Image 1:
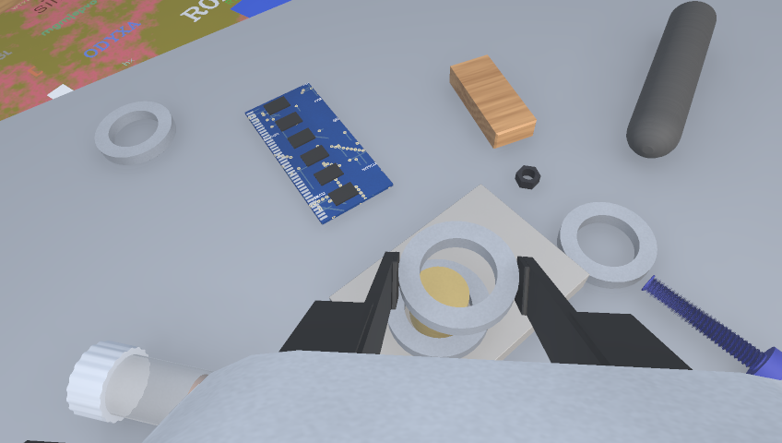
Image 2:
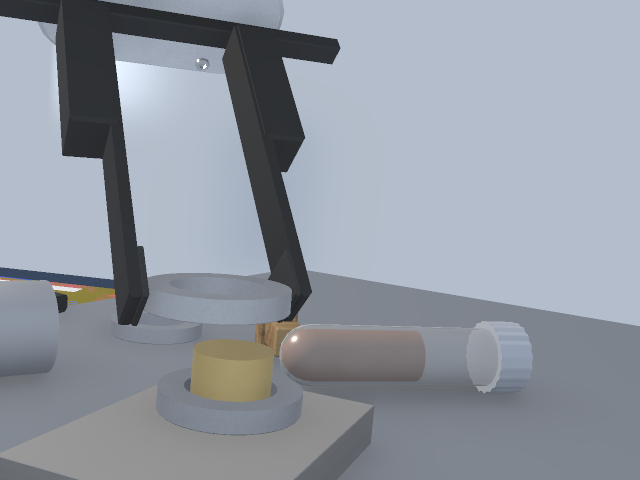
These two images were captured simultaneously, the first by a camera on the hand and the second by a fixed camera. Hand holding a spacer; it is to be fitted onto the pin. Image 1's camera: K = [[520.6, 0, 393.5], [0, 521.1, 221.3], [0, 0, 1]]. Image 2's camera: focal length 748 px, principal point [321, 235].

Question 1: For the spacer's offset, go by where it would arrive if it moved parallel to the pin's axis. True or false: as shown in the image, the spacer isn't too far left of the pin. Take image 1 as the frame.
True
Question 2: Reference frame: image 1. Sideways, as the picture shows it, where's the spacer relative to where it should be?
Too far right
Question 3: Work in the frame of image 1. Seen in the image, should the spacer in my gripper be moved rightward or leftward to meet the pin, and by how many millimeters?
Leftward, 5.8 mm
